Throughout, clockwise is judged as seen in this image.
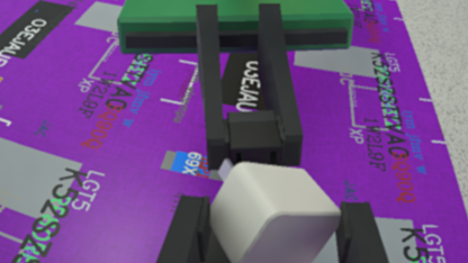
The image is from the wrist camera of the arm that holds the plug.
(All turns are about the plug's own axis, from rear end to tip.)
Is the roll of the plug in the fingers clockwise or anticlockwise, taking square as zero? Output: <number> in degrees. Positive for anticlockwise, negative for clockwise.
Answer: -29
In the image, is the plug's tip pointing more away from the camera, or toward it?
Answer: away
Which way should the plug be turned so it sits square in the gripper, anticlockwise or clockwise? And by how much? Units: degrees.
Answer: anticlockwise, 29°
